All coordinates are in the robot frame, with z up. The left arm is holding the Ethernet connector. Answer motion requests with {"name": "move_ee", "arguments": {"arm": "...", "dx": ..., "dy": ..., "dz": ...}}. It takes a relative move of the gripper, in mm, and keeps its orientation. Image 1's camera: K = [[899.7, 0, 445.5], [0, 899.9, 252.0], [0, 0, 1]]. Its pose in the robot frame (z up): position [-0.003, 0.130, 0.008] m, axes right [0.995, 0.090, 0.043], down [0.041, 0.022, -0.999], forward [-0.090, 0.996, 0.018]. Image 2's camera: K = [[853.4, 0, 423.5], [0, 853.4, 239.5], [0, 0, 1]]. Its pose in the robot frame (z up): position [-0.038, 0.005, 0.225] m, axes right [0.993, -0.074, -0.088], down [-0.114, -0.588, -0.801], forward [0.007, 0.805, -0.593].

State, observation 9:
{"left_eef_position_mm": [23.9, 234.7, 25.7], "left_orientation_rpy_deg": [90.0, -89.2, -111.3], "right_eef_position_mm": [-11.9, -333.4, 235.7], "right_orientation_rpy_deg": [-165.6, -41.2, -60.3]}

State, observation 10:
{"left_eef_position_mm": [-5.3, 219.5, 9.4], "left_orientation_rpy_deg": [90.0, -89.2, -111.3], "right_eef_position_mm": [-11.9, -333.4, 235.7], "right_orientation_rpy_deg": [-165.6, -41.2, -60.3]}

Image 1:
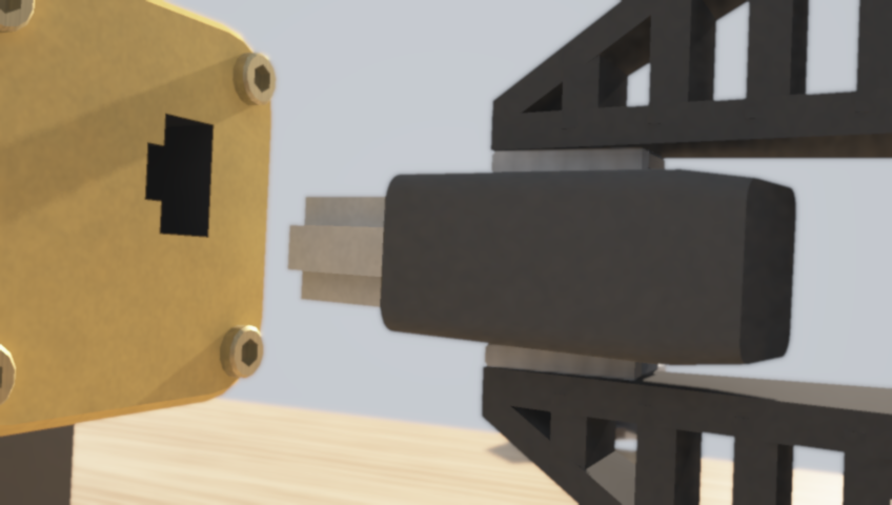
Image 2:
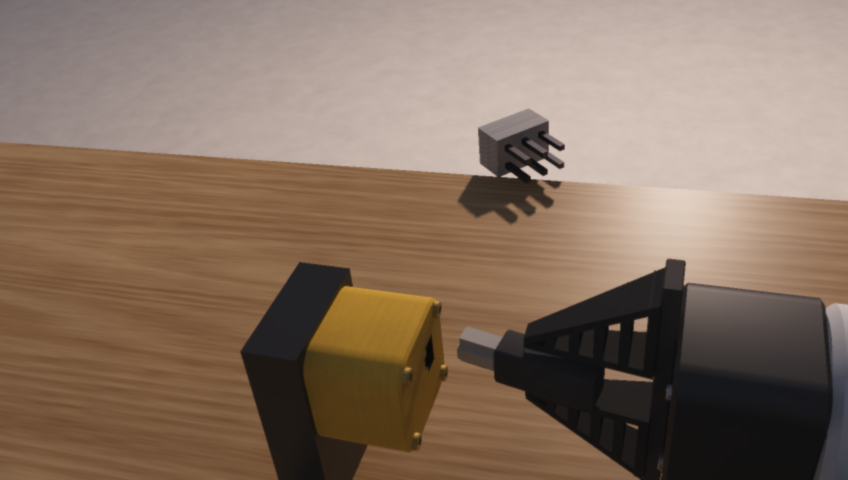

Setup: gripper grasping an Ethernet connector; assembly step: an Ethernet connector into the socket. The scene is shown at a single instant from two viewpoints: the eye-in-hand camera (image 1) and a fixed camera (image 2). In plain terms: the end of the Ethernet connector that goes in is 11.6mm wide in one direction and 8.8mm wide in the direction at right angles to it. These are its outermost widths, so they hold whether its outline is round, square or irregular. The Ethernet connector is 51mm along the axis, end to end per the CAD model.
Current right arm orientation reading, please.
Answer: [-165.6, -41.2, -60.3]

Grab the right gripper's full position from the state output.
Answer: [-11.9, -333.4, 235.7]
